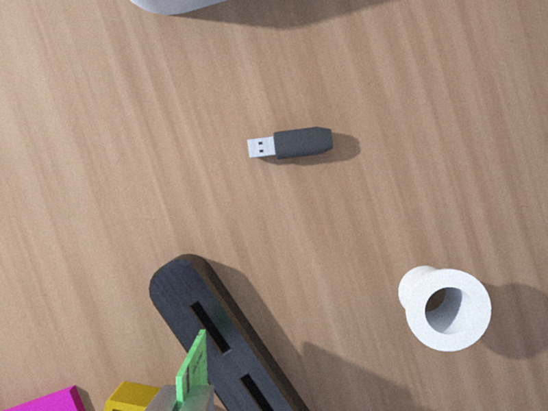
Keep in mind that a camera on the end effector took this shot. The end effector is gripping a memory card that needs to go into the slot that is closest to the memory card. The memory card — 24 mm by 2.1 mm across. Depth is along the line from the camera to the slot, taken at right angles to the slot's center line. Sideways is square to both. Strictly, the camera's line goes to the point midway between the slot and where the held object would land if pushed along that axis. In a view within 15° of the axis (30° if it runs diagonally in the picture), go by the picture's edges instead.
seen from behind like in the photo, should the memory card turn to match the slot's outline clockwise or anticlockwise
anticlockwise
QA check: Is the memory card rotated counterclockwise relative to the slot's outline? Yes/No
No
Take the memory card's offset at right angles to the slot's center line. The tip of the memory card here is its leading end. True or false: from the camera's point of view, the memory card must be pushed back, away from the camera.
False
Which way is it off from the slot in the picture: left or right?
Right
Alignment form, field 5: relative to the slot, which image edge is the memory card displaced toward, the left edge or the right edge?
Right edge
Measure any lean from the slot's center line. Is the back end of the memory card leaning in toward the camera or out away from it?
away
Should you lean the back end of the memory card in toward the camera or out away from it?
toward
